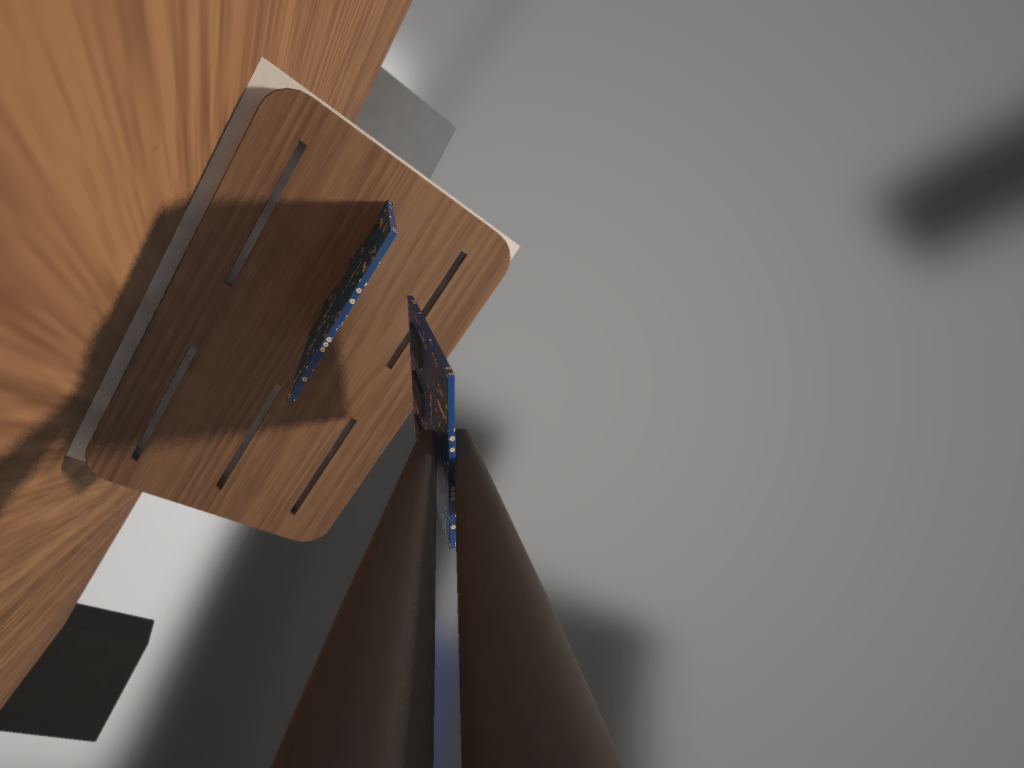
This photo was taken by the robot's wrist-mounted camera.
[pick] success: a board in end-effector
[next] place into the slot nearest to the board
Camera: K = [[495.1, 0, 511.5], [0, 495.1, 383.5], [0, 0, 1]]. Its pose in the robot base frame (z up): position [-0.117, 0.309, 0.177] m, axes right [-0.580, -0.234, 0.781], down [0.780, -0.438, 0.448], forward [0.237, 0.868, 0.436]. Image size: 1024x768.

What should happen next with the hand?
Tilt the board's back end 5.0° left, pivoting on its leading end. Twist it 34.1° clockwise, as seen from its back end. Move the board 7 mm right and 12 mm towards the camera. Then push it straight in.
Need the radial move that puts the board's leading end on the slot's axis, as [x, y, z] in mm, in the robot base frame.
[-13.0, 0.0, -2.8]
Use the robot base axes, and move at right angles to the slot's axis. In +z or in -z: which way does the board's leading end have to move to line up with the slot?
-z
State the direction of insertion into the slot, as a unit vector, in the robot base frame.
[0.00, 1.00, 0.00]
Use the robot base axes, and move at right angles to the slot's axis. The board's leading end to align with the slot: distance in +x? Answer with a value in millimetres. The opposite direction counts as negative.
-13
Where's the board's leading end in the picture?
(413, 367)
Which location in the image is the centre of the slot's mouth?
(424, 312)
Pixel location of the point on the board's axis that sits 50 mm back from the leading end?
(448, 461)
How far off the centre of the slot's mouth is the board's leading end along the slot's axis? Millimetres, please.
14 mm
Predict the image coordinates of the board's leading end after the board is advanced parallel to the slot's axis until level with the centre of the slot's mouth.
(410, 349)
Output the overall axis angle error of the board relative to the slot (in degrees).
5.1°
